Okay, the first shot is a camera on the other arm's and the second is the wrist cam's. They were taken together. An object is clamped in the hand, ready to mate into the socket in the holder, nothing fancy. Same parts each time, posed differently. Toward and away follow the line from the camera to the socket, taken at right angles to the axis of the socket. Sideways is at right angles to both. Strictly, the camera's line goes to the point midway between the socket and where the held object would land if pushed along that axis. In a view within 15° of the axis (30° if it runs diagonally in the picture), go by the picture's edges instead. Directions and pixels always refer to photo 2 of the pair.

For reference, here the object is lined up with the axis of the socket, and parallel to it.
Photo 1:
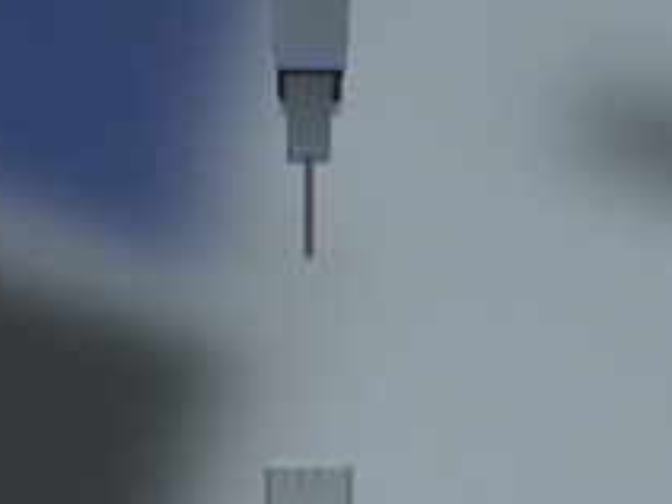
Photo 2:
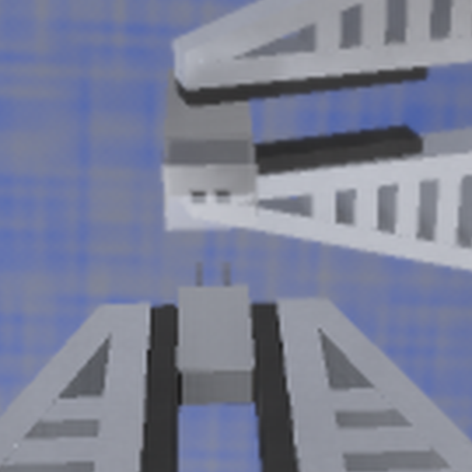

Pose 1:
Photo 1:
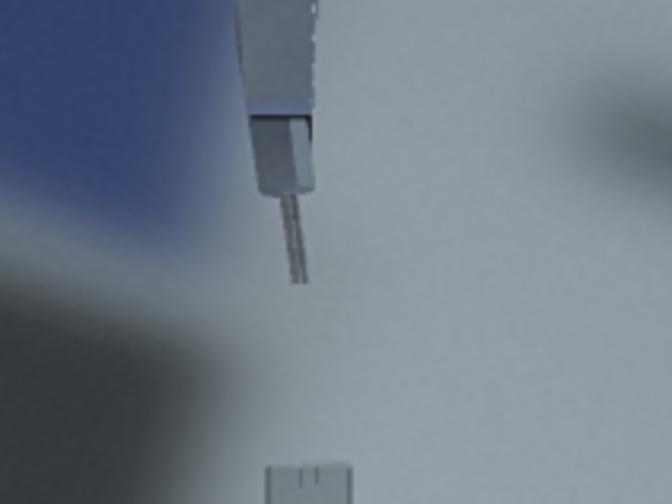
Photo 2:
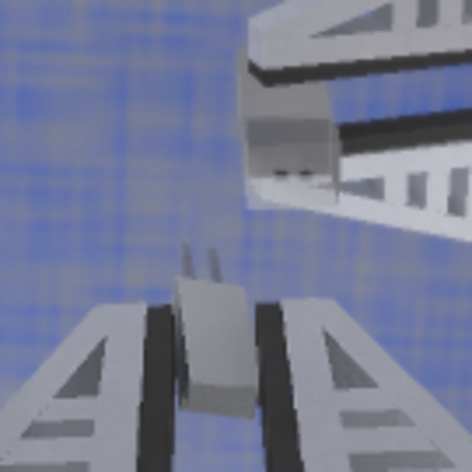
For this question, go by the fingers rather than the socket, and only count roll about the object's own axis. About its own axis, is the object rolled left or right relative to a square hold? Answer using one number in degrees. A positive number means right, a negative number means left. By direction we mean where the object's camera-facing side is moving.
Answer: +15.8

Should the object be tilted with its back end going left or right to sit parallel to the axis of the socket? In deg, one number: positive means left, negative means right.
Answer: +3.7
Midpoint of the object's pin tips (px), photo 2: [198, 249]
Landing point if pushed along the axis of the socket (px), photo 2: [197, 186]
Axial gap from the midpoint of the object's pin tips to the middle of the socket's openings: 15.3 mm

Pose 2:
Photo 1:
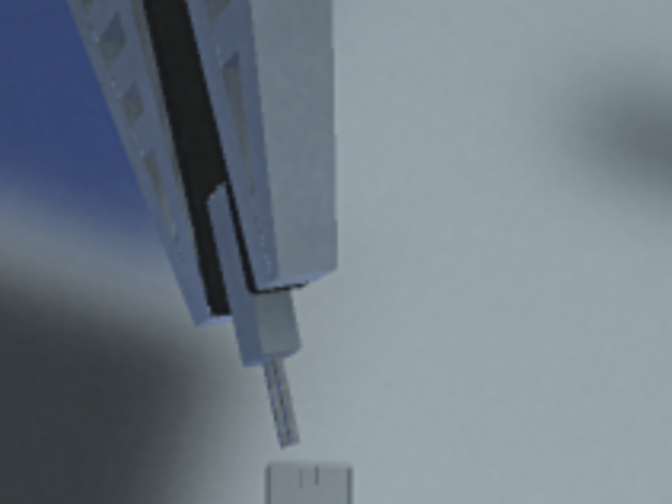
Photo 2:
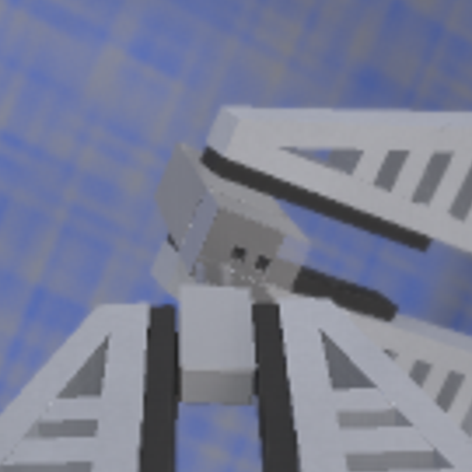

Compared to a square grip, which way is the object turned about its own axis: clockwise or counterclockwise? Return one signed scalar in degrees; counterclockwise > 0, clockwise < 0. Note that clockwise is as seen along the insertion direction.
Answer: -5.4

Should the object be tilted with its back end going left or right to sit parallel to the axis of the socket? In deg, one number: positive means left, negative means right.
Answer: -11.4
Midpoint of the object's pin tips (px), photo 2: [212, 266]
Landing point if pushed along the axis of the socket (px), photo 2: [210, 262]
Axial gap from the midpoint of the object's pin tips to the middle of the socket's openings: 1.3 mm

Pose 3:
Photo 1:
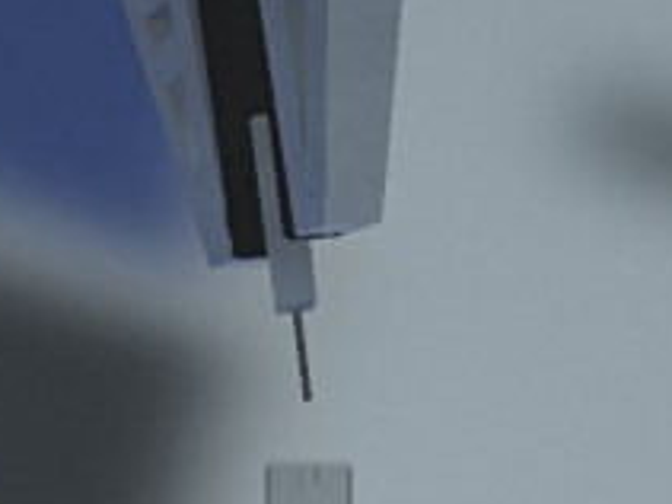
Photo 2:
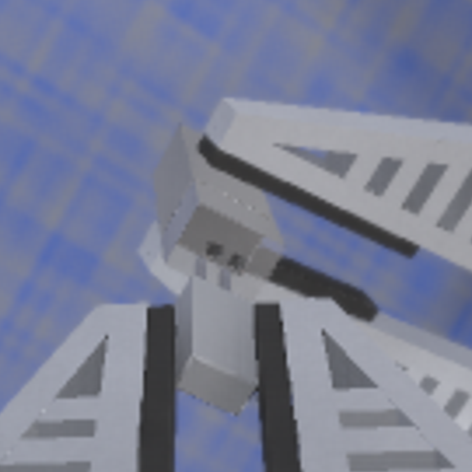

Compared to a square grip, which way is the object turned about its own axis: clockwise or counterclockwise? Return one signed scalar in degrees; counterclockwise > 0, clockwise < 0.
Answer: -30.4

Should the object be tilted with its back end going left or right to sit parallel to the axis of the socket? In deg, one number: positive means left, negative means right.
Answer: -5.1
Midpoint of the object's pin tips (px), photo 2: [212, 266]
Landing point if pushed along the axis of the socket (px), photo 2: [208, 248]
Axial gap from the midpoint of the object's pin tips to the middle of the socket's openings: 5.1 mm
